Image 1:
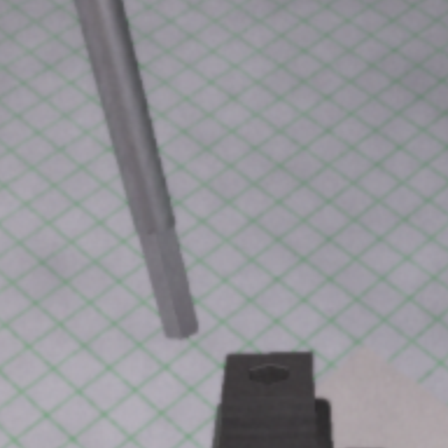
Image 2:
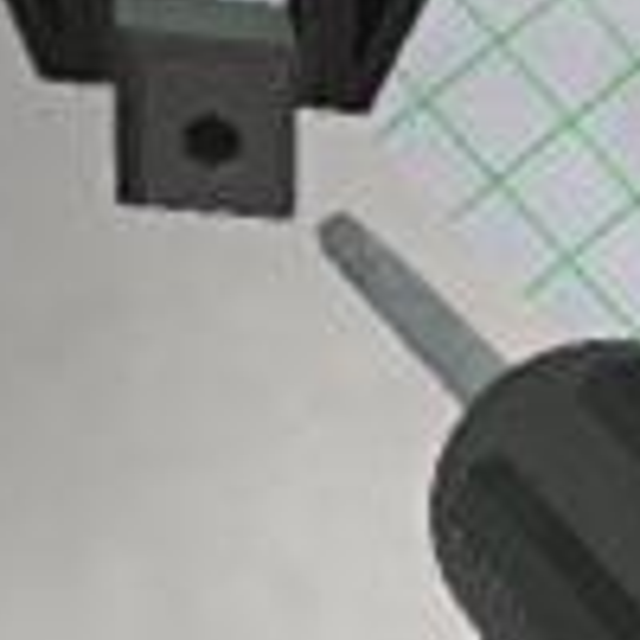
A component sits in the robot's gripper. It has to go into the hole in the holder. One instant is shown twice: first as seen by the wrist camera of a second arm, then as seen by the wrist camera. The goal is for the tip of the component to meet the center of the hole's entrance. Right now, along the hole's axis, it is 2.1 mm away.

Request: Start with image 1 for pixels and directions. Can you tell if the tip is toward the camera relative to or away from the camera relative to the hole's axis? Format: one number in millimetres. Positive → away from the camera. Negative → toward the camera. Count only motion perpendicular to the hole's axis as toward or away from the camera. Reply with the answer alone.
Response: +5.4
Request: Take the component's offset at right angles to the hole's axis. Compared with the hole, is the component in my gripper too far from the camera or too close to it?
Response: It's too far from the camera.
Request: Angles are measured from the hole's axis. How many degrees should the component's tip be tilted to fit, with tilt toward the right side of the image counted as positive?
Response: -6°
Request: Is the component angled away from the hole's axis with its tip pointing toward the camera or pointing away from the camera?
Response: Away
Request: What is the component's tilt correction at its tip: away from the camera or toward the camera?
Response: The tip needs 2° toward the camera.
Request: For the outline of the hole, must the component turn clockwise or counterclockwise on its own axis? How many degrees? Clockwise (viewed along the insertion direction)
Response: Clockwise, 5°
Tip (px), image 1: x=182, y=332
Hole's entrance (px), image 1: x=268, y=373
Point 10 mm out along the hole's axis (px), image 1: x=260, y=264
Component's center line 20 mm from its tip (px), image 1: x=124, y=102
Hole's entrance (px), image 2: x=212, y=145
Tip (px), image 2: x=342, y=235
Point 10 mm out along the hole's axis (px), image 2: x=219, y=179
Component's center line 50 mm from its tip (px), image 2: x=536, y=437
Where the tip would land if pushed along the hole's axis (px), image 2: x=339, y=228
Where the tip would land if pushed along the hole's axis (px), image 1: x=185, y=353
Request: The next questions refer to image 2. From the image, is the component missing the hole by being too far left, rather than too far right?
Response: No
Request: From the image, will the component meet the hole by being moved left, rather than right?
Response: Yes
